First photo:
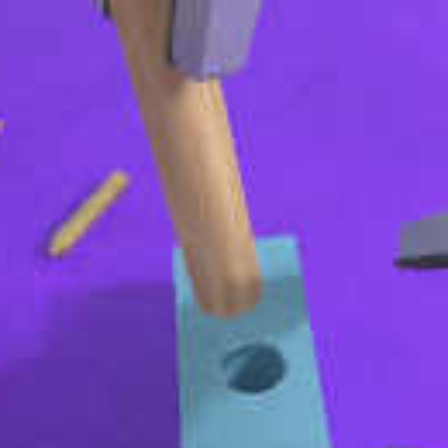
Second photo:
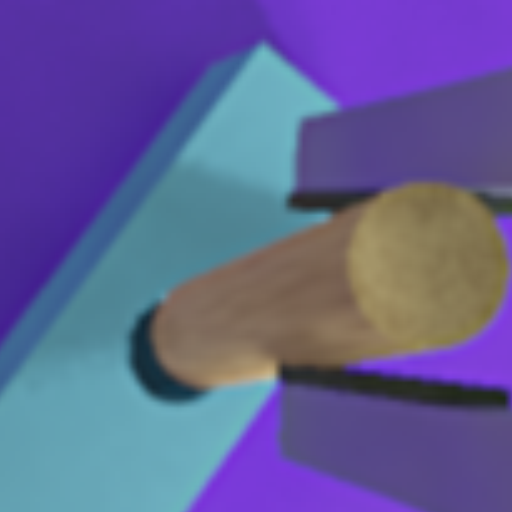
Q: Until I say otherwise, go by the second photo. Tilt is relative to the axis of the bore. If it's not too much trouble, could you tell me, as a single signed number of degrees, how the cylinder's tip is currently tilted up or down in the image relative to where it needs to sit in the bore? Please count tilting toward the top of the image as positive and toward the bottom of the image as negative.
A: -4°
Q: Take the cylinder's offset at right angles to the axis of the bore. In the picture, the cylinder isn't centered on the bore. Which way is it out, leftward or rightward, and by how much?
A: Leftward, 2.1 mm
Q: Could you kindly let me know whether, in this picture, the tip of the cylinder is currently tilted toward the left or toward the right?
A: The tip is tilted toward the right.
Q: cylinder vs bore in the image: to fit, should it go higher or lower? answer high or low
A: low
